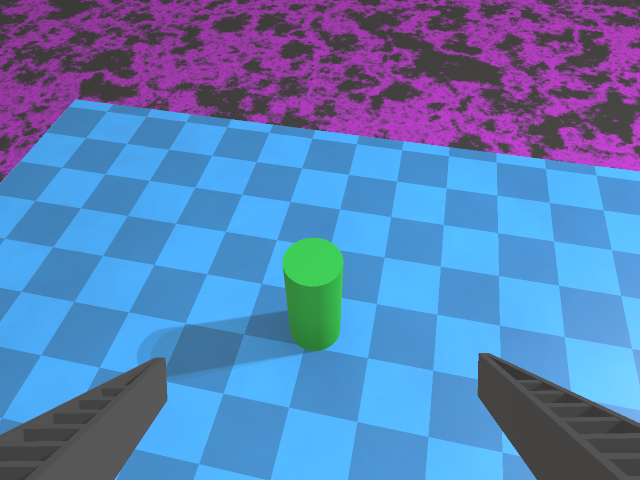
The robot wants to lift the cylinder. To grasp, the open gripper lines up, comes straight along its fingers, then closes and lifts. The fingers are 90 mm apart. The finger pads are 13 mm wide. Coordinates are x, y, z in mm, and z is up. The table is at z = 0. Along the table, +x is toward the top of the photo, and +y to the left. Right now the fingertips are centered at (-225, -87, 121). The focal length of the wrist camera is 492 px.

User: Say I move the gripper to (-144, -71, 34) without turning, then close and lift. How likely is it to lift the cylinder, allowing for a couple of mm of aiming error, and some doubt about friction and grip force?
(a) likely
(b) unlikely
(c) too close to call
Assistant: a
